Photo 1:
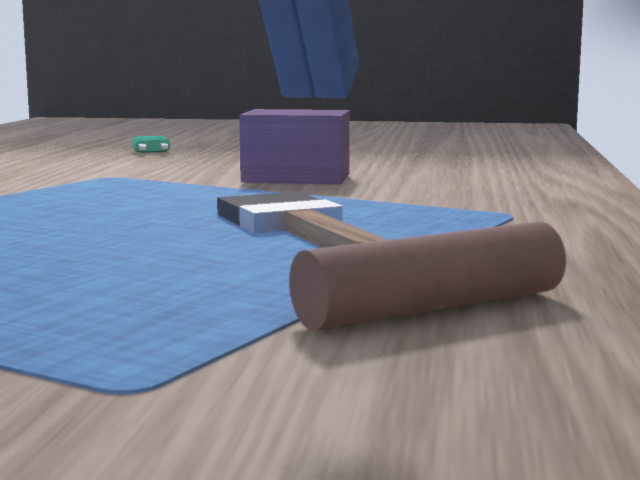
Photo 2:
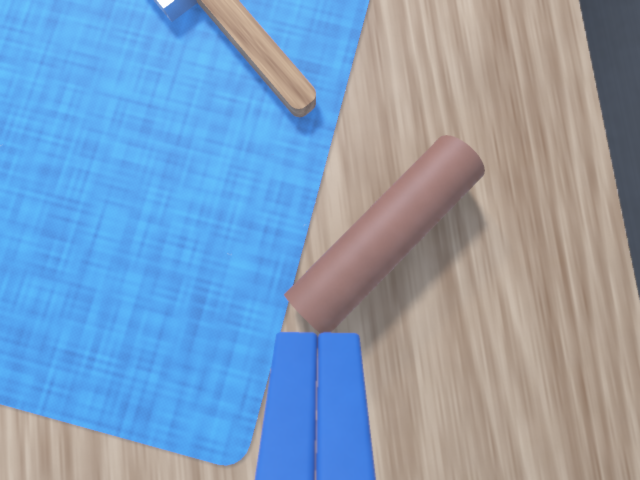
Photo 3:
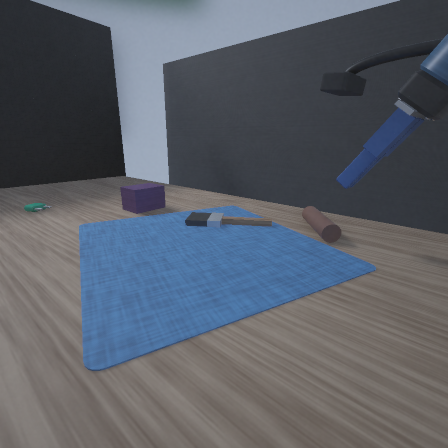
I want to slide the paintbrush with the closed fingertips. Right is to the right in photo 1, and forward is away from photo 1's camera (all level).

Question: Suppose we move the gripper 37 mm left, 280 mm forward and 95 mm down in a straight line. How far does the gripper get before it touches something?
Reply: About 262 mm
